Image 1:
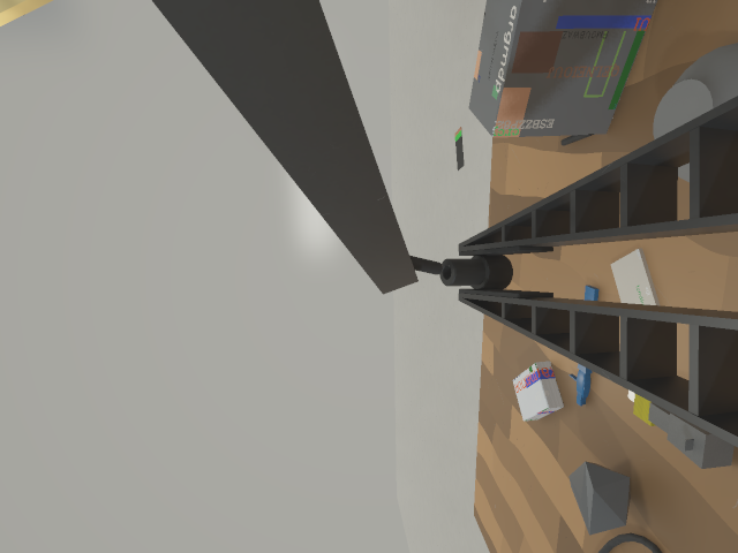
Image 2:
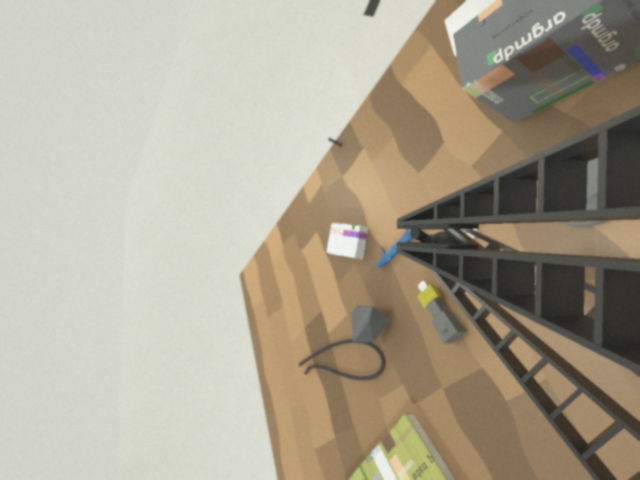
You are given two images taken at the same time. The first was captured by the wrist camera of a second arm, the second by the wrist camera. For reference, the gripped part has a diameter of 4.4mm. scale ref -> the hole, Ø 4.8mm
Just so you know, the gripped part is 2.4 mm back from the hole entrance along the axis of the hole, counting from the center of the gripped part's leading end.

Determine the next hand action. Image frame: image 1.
Swing the gripped part's rear end 10° down in the image and 3° away from the camera, pivoting on its tip. Shift the gripped part 1.2 mm down in the image and 1.1 mm toward the camera. Then guide it straight in.
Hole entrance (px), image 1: (446, 272)
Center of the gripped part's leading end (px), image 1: (439, 268)
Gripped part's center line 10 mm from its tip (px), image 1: (414, 263)
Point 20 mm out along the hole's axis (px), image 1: (395, 272)
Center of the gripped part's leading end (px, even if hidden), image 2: (430, 241)
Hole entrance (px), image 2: (432, 244)
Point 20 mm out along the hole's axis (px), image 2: (415, 245)
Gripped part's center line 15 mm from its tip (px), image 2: (423, 237)
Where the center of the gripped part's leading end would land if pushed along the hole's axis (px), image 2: (432, 241)
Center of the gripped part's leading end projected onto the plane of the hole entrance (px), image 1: (444, 268)
